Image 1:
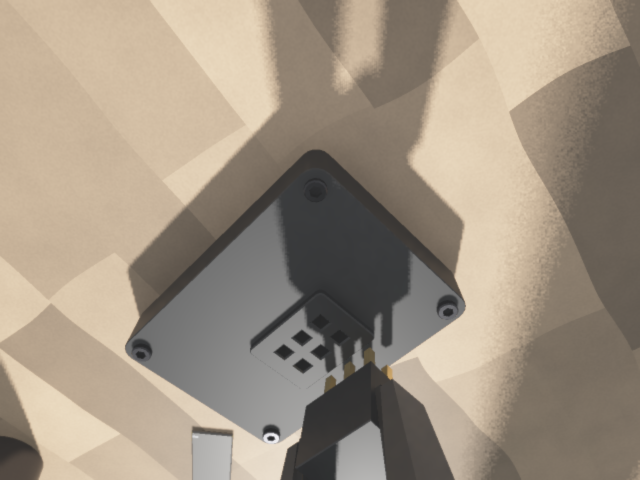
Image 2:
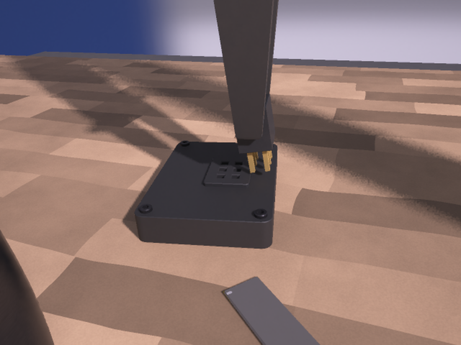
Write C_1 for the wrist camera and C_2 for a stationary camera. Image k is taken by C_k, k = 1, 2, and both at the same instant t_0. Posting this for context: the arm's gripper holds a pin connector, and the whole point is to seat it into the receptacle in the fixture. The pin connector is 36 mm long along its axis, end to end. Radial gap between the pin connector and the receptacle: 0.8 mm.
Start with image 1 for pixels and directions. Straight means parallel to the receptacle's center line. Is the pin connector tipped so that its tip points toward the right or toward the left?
Its tip points toward the right.

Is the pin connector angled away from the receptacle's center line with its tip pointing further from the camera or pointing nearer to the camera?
Further

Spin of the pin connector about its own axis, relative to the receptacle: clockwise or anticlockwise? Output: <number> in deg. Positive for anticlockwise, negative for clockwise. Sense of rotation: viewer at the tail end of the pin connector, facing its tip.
-1.6

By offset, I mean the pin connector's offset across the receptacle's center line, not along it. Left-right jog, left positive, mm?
14.2 mm

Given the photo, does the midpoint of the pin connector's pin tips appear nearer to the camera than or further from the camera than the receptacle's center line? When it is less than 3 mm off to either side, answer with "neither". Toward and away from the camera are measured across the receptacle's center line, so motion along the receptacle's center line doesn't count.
Further

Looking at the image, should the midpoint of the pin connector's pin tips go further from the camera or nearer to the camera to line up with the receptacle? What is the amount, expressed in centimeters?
1.05 cm nearer
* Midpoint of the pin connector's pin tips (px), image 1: (358, 374)
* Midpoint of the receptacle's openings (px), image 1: (311, 345)
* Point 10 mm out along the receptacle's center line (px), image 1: (310, 368)
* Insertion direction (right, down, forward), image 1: [0.01, -0.49, 0.87]
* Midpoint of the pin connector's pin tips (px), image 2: (261, 164)
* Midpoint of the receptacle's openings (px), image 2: (229, 169)
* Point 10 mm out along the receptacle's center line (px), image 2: (229, 152)
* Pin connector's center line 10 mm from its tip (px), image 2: (258, 147)
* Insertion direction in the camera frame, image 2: [0.04, 0.89, 0.46]
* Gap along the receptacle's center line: 0.20 cm
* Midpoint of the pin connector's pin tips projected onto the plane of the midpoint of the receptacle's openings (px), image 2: (261, 167)
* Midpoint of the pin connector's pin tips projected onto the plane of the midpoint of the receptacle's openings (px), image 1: (358, 369)
